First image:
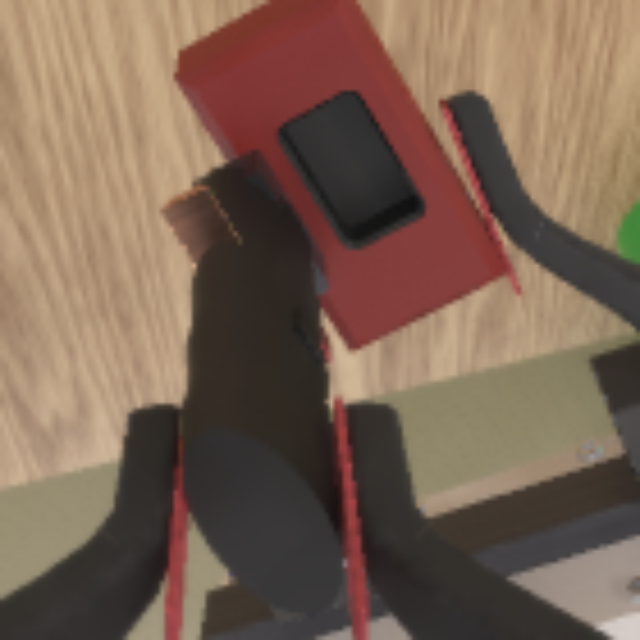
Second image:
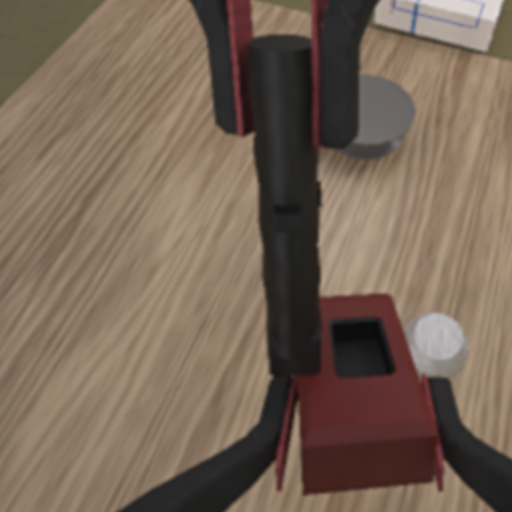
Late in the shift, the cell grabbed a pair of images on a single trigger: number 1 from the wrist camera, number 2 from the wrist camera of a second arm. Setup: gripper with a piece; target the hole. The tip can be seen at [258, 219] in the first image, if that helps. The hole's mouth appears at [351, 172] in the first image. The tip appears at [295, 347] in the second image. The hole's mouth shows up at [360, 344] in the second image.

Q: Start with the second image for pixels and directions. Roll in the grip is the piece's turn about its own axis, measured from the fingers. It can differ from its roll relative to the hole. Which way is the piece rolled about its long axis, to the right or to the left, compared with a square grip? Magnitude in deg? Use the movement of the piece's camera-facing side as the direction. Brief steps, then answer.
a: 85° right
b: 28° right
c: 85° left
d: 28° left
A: Across its tip, its midline runs from [271, 349] to [318, 346]
Square in the fingers, that would run from [274, 342] to [316, 353]
So it's rolled about 28° to the right
=> b
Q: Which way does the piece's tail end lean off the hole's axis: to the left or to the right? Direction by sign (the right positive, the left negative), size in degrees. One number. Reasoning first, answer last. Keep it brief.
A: Tip at [295, 347]
50 mm back along its center line: [286, 144]
If it were straight, that would be at [286, 143]
The difference has a component of 0.1 px to the right
At about 5.09 px/mm, that's 0.1 / 5.09 = 0.0 mm
Its tail end leans asin(0.0 / 50) = 0° that way
=> 0
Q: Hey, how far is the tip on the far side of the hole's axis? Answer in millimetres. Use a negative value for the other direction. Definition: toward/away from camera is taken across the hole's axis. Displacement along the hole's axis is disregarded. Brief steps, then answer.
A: The second image: tip at [295, 347], hole at [360, 344]
The first image: tip at [258, 219], hole at [351, 172]
Let g be the gap along the axis, d the offset away from the second image's camera, and s the offset to the right in the second image
s ≈ -15.6 mm
In the second image it looks -1.0 mm out along the axis: 0.79 g + 0.61 d + 0.04 s = -1.0
In the first image it looks 4.5 mm out along the axis: 0.39 g - 0.89 d - 0.23 s = 4.5
Solving: g = 0.2 mm, d = -0.9 mm
=> -0.9
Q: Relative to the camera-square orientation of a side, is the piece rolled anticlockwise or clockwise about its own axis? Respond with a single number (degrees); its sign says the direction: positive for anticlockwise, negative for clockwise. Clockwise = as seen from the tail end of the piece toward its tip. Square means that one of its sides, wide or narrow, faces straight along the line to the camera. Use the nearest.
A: -1
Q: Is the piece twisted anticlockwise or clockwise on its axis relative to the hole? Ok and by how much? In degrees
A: Clockwise, 1°
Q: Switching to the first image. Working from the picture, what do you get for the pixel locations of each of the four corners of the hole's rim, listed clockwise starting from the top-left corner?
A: [278, 132], [352, 92], [424, 210], [351, 248]
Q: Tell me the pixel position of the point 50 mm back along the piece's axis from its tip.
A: [261, 411]
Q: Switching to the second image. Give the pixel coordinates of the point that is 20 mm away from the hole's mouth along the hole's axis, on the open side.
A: [361, 272]
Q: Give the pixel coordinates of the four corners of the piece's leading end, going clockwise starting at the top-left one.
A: [272, 324], [317, 322], [320, 374], [269, 377]
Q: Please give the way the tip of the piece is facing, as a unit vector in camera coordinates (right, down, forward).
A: [-0.02, 0.89, 0.45]
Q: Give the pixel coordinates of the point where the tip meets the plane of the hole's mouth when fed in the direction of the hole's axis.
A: [295, 348]
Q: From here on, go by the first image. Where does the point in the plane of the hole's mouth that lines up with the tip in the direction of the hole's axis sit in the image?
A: [258, 219]
